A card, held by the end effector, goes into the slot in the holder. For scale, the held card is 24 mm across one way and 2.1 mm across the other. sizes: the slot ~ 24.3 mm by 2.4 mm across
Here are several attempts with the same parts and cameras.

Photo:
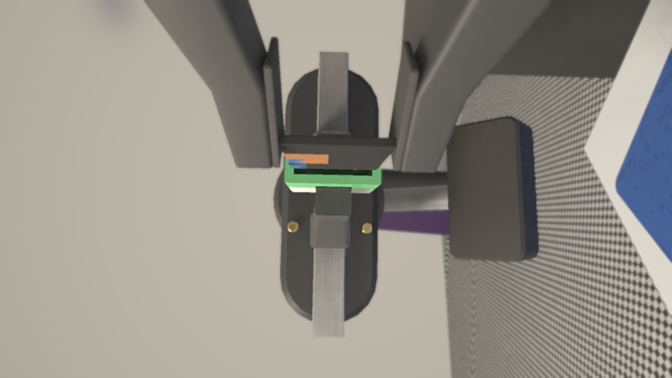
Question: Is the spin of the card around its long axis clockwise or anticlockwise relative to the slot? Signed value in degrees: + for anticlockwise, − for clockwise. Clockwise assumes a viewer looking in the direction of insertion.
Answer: 0

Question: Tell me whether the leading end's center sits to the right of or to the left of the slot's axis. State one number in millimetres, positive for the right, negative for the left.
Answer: 0.0

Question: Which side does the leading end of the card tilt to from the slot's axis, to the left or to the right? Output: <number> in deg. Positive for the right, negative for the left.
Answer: 0

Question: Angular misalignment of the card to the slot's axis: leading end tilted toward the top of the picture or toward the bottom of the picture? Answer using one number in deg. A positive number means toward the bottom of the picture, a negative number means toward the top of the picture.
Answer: 0

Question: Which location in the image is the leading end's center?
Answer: [334, 165]

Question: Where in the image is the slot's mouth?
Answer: [333, 171]

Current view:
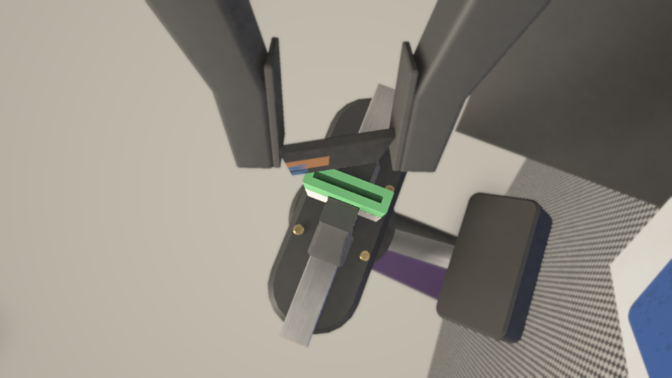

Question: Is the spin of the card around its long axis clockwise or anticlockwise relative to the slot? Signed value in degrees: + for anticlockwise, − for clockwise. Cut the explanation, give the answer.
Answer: +31

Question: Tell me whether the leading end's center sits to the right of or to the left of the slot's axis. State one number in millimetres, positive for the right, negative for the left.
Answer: -4.6

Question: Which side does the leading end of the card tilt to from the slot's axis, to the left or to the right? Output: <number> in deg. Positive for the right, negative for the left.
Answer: -1

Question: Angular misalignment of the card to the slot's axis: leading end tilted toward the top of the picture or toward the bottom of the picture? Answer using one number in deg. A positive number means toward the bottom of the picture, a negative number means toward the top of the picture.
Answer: -4

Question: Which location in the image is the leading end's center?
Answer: [333, 165]

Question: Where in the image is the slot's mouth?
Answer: [347, 187]

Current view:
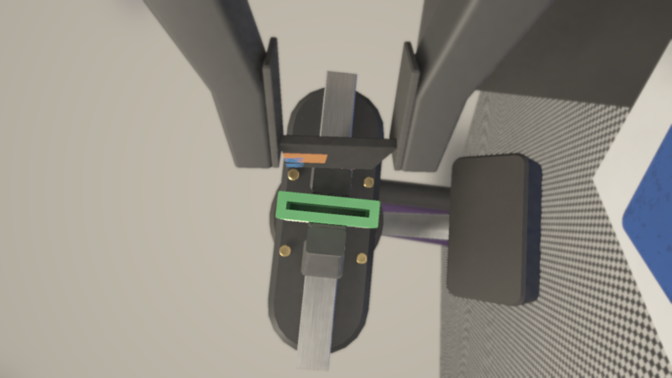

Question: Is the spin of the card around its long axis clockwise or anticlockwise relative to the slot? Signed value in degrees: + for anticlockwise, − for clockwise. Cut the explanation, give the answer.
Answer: +5

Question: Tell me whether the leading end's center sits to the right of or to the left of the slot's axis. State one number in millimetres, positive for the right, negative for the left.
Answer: +0.4

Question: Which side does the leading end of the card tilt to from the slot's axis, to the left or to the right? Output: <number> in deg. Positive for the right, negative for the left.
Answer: -3

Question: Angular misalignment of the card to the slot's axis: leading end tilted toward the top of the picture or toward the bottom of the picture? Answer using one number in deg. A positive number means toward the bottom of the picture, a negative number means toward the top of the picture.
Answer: 0

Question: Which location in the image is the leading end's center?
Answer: [329, 164]

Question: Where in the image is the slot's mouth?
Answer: [328, 209]

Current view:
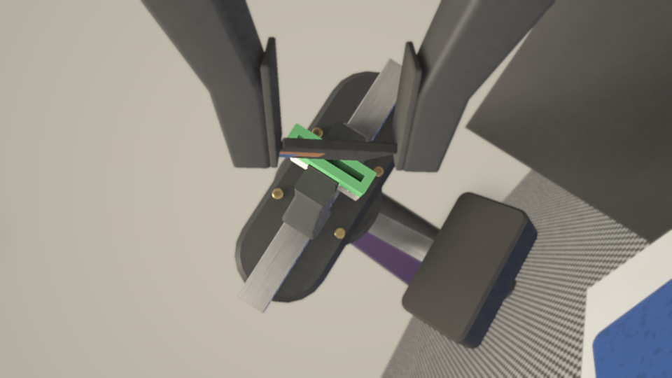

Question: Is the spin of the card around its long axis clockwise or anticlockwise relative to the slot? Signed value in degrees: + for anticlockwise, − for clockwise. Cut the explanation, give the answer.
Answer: +31

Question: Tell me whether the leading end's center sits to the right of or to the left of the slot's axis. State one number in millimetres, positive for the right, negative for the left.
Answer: -2.8

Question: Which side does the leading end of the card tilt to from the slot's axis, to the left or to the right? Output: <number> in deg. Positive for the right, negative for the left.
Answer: -9

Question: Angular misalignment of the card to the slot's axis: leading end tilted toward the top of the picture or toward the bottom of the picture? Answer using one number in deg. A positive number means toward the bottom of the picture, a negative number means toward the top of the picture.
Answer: -6

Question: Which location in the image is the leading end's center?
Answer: [320, 155]

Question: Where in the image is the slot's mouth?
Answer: [329, 158]

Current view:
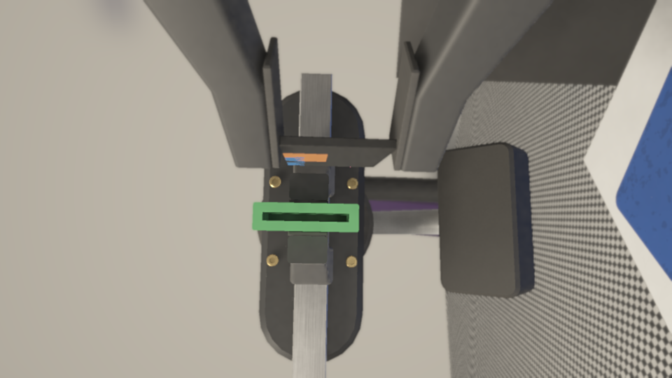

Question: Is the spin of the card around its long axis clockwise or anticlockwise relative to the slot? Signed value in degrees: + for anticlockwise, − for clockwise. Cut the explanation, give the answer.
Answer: 0

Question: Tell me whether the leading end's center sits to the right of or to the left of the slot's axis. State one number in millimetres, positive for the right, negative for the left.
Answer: +7.0

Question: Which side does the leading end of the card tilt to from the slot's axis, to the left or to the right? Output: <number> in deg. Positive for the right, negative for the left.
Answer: -2

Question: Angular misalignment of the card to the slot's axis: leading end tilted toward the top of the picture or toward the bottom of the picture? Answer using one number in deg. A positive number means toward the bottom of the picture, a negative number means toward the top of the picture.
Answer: -2

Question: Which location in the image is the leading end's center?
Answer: [331, 162]

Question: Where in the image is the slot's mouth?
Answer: [305, 217]

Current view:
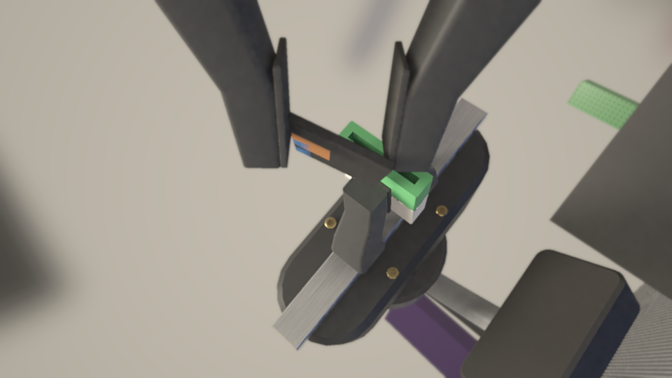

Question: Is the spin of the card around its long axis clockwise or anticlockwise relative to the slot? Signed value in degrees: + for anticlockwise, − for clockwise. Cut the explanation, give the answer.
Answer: +14

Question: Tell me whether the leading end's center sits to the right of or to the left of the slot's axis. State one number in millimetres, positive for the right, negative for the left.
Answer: -13.4

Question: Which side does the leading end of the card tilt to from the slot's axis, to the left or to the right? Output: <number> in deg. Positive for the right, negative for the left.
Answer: -7

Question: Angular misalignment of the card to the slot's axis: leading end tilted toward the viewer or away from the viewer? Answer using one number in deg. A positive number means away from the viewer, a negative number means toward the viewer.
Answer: +15

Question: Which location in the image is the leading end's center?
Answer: [336, 165]

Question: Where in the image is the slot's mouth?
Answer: [382, 157]

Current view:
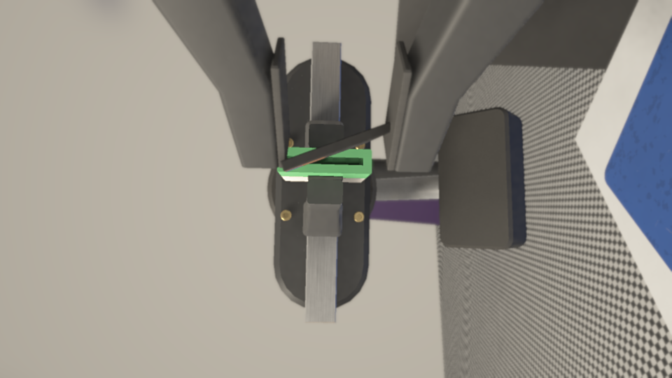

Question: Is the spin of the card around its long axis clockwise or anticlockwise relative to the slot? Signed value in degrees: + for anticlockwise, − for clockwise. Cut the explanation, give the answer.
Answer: +22

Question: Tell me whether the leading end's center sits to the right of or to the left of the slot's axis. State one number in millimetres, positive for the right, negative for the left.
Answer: -0.1

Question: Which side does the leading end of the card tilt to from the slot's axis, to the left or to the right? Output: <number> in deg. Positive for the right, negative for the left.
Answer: -3

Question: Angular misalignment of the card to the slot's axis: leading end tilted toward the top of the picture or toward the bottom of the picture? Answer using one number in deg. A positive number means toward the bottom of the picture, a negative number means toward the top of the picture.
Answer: -6

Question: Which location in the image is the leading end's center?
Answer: [325, 153]

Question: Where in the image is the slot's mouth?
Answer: [324, 160]

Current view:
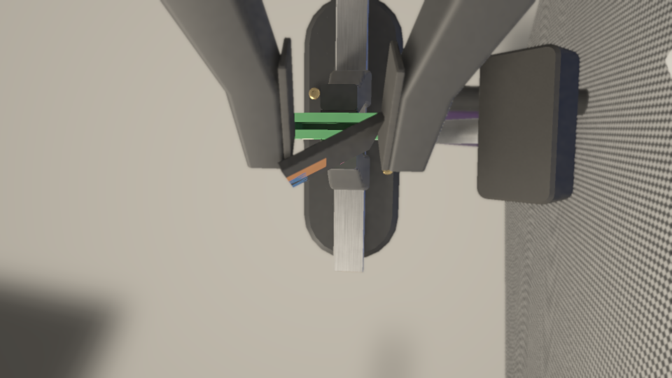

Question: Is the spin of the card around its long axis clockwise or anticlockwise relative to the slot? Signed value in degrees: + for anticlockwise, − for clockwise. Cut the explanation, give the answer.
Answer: +28

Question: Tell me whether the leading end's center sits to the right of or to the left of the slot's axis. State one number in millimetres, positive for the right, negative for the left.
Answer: -0.1

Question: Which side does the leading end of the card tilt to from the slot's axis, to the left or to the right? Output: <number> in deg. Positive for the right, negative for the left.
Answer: -8

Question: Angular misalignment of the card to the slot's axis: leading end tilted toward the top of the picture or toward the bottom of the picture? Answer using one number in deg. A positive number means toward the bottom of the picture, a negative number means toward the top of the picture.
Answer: +12

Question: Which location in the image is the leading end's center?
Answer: [329, 165]

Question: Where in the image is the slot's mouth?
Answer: [334, 126]
